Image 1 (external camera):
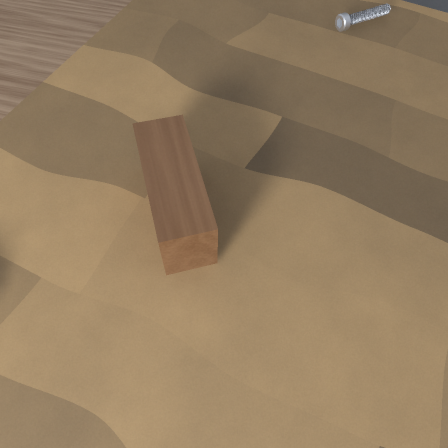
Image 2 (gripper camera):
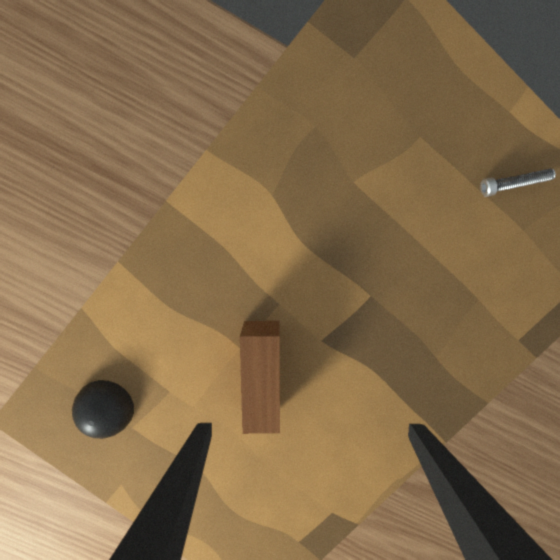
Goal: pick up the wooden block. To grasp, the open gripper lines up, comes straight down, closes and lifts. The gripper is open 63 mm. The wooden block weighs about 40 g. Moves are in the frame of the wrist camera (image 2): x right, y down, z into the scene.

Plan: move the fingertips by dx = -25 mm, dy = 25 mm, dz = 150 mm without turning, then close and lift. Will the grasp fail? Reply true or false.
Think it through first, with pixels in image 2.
Open fingertips: (212, 383) and (303, 384)
Their height above the table: 31 mm
Way in: clear.
The fingers overlap it by 4 mm from their tips.
Width at the pads: 25 mm
Once gripped, the pads press on it head-on.
Weight: about 40 g
Center of mass: (261, 375), 0 mm horizontally from the middle of where it's gripped
The pads can hold that.
Answer: false

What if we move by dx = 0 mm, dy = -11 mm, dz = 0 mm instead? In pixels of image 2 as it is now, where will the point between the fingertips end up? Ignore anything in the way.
(310, 395)
